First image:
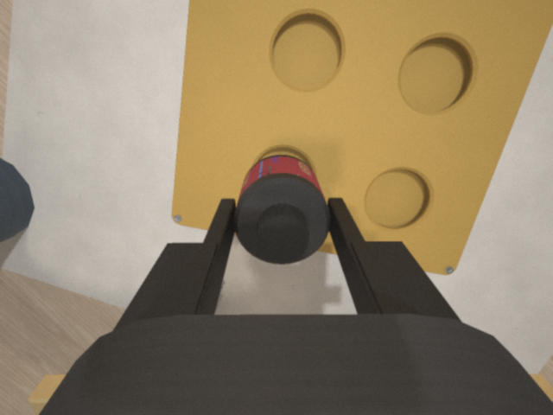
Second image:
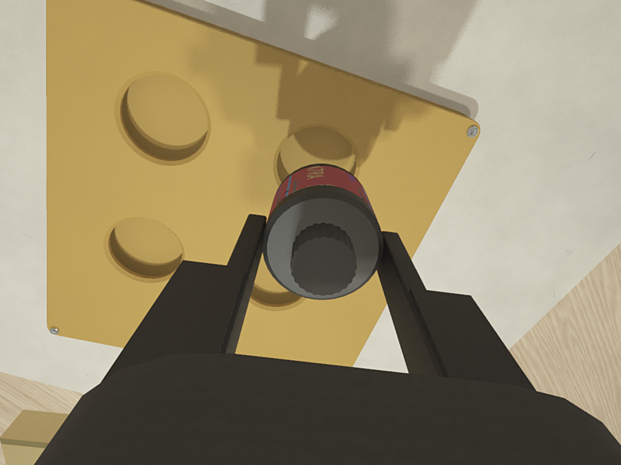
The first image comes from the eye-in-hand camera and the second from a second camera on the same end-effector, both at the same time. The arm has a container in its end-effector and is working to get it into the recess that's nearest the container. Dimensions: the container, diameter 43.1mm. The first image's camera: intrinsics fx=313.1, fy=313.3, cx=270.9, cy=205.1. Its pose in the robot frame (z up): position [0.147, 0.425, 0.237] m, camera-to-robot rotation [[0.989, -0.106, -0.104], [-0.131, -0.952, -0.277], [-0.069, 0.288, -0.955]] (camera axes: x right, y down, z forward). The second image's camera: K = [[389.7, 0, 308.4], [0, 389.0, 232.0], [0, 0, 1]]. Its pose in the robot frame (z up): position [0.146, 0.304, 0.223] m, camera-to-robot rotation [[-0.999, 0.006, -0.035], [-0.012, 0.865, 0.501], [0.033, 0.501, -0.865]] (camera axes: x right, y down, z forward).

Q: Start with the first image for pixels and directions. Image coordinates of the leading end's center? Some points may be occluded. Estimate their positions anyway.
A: (280, 191)
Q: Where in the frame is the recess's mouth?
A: (282, 179)
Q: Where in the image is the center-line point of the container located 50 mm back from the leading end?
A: (282, 233)
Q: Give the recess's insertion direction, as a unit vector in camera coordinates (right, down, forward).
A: [0.07, -0.29, 0.96]
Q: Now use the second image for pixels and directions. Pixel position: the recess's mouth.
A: (316, 167)
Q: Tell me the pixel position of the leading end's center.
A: (320, 209)
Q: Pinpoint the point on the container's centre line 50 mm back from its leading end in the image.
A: (323, 260)
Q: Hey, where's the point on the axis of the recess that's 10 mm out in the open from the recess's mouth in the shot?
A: (317, 174)
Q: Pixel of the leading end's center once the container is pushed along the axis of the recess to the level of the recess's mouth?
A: (315, 172)
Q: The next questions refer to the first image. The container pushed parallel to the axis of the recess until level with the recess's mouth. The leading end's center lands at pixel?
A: (283, 175)
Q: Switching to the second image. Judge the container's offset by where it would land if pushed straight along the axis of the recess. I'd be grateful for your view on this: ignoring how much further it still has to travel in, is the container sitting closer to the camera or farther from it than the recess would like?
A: farther
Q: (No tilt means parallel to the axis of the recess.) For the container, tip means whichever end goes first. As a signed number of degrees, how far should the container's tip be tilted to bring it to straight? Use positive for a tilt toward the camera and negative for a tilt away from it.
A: +7.1°
